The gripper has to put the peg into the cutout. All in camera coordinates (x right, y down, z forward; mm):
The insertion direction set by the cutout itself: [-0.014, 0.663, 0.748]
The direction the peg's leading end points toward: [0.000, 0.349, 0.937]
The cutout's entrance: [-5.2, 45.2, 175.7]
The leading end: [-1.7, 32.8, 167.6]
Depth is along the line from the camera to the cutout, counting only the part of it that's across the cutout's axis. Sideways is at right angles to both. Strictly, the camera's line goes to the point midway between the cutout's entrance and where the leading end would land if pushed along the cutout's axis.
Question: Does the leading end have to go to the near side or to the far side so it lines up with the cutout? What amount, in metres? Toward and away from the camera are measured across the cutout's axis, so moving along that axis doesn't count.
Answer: near side, 0.0039 m
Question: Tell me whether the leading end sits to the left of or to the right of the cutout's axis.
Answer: right
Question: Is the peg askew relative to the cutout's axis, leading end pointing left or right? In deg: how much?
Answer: right, 1.1 deg
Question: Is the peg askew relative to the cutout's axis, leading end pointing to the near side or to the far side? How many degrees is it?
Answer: far side, 21.1 deg
